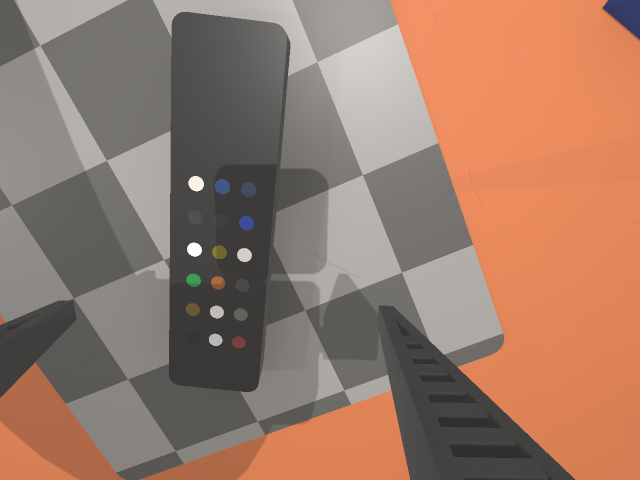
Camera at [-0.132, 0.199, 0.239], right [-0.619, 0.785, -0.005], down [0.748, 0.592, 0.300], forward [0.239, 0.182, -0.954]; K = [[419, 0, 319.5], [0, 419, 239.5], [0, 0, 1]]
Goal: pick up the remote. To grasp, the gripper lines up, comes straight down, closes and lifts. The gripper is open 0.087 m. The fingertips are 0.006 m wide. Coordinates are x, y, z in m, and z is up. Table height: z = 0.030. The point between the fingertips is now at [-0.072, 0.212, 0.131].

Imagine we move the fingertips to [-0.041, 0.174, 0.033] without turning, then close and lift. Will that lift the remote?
No

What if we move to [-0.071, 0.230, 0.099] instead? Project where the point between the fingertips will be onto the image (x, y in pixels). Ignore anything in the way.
[285, 300]

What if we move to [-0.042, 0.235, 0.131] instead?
[234, 419]

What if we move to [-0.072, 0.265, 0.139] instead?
[370, 428]

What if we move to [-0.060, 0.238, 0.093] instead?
[284, 326]

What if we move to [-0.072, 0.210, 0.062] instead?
[257, 237]

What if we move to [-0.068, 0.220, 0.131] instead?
[242, 338]

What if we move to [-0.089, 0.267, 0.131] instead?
[410, 375]

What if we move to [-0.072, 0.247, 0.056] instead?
[321, 280]
